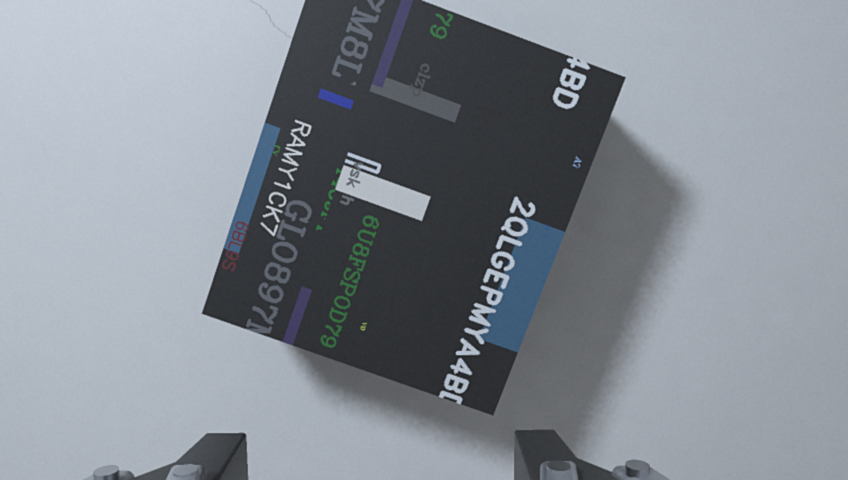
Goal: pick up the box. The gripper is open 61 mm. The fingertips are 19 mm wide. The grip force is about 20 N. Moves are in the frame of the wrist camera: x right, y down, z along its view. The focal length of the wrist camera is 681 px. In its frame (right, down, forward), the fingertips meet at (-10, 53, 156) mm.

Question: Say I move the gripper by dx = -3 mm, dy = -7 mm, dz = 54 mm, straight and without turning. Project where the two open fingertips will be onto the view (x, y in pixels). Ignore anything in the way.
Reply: (283, 388) and (481, 386)

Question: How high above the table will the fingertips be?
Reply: 28 mm

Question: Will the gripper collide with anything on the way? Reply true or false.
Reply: true
